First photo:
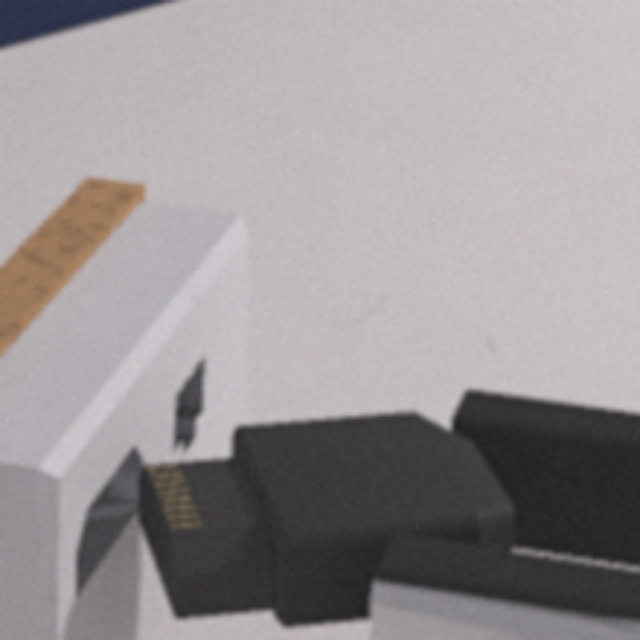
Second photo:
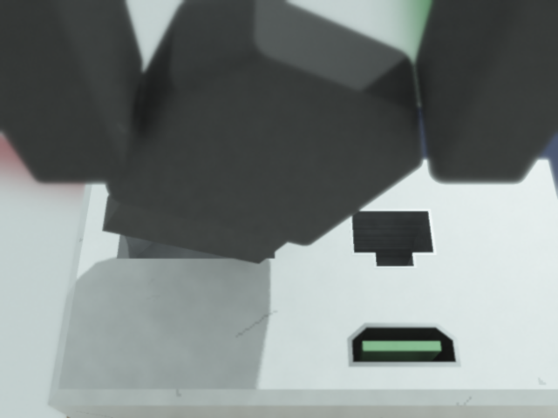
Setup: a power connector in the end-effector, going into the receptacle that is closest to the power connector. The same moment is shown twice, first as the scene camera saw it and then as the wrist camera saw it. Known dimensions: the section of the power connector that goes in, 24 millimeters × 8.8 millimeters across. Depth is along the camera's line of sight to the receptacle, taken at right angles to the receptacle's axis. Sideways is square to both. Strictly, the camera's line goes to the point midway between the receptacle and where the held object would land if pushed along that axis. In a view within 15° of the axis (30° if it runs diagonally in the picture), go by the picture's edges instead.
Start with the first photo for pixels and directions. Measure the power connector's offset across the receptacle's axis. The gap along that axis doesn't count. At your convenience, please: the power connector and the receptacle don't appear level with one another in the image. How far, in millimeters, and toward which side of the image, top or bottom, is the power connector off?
Toward the bottom, 1 mm

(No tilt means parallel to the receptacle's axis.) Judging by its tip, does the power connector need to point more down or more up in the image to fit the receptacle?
up

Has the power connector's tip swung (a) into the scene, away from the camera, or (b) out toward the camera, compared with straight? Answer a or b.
b

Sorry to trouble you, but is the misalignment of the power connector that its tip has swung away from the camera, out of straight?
No

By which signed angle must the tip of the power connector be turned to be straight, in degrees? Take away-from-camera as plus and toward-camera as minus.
+26°
